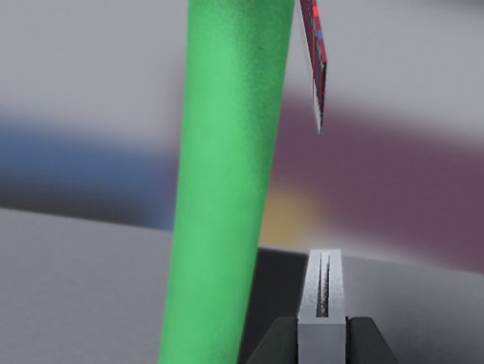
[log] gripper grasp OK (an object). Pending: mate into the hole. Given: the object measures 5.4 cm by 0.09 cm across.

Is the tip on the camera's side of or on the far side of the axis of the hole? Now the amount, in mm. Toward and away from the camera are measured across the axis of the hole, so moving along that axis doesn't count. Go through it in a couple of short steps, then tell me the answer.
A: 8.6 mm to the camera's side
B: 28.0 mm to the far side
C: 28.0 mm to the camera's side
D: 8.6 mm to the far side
Tip at [322, 106], hole at [324, 278]
Gap along the axis ≈ 41.8 mm
Pushed straight in, it lands at [323, 269]
Its miss has a component of 9.1 px away from the camera
Scale that way ≈ 1.06 px/mm
Offset = 9.1 / 1.06 = 8.6 mm
So: D

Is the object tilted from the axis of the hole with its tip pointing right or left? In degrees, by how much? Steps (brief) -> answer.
Tip at [322, 106]
20 mm back along its center line: [307, 25]
If it were straight, that would be at [322, 16]
The difference has a component of 14.8 px left
At about 4.15 px/mm, that's 14.8 / 4.15 = 3.6 mm
Its tail end leans asin(3.6 / 20) = 10° that way, so its tip points right
So: Right, 10°

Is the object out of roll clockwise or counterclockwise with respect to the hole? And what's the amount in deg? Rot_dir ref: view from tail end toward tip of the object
Counterclockwise, 4°

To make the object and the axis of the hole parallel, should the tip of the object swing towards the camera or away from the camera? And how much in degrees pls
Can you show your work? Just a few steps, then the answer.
If it were straight, the object would be seen about 92° from end-on
It's seen about 107° from end-on
Its tail end leans 107 - 92 = 15° away from the camera, so its tip points towards the camera
So: Away, 15°
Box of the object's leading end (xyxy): [319, 64, 327, 134]
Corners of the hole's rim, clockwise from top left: [321, 252], [329, 252], [328, 317], [315, 317]
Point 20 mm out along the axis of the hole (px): [323, 199]
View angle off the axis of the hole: 73°
